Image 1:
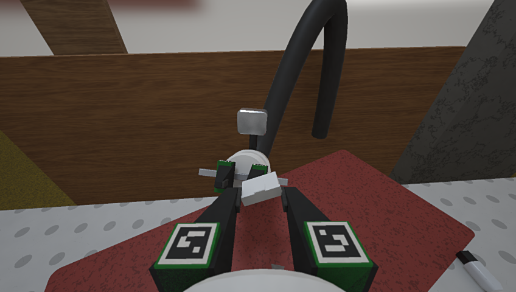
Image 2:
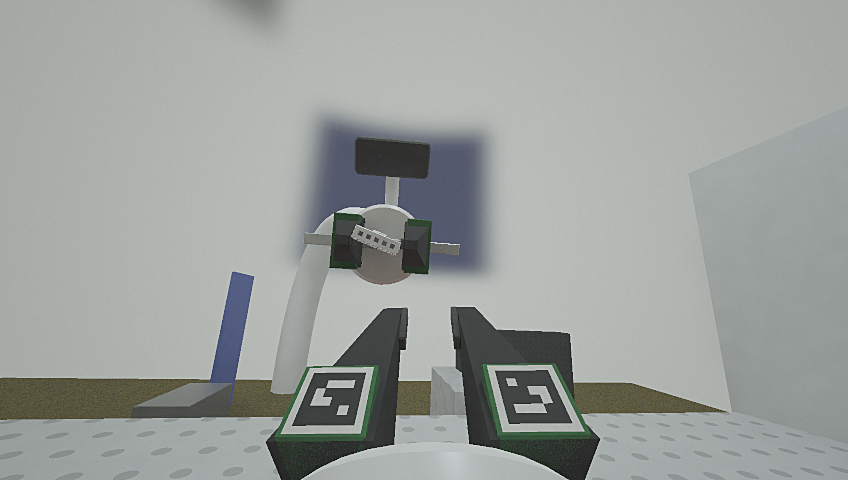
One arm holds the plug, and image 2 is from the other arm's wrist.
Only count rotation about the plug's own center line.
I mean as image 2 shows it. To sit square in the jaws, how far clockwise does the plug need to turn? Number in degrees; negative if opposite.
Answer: -17.8
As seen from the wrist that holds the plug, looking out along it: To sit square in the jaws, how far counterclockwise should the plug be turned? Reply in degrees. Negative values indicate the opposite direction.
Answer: -17.8
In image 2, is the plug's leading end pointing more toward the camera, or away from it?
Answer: toward
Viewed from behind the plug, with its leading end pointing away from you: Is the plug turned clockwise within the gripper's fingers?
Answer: no
